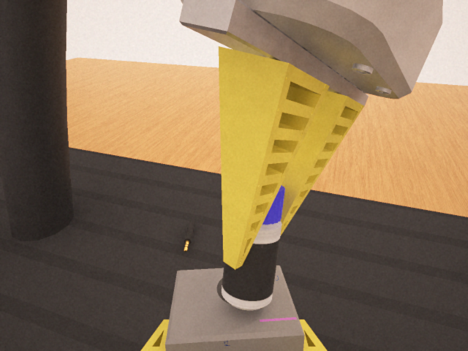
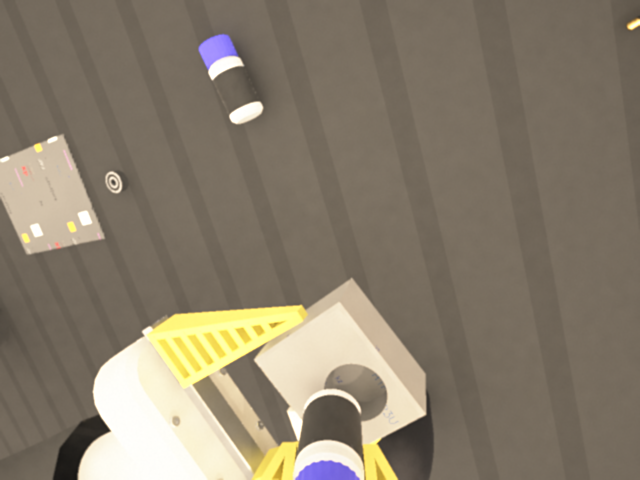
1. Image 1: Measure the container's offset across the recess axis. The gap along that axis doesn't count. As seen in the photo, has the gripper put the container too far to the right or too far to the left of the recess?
It has put it too far to the right.
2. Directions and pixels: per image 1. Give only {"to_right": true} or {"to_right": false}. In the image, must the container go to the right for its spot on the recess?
{"to_right": false}
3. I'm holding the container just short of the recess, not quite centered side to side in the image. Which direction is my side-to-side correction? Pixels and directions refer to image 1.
Leftward.
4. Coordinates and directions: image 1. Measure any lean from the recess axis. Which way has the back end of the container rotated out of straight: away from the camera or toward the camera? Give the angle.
Away from the camera, 7.9°
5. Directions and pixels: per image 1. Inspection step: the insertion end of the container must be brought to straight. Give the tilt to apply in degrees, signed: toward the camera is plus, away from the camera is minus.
-7.9°
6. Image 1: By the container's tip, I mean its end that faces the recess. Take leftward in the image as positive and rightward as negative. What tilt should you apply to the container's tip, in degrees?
-5.7°
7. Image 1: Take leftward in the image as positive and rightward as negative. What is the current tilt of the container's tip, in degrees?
5.7°
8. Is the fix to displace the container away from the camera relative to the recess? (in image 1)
Yes
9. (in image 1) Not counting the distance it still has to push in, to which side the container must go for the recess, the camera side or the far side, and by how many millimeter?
To the far side, 9.9 mm.
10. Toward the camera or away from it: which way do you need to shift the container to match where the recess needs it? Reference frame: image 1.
Away
